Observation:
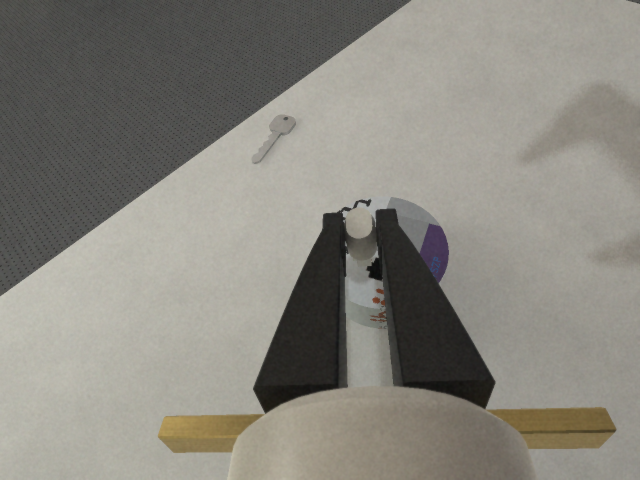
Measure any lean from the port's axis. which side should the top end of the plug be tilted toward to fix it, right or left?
right
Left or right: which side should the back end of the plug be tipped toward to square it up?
Right
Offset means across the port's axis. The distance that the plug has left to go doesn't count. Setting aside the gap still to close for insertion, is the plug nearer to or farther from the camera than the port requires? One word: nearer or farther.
farther
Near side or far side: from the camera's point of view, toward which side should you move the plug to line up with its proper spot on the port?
Near side
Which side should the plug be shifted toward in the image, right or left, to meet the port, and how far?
Right, 7.1 mm
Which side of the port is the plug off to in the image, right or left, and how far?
Left, 7.1 mm
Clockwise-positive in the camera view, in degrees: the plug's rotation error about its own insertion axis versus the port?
-23°
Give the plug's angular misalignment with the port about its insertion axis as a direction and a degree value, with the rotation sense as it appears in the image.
anticlockwise 23 deg
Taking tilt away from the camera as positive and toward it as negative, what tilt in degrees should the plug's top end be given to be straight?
+6°
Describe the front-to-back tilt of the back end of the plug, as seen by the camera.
Leaning toward the camera
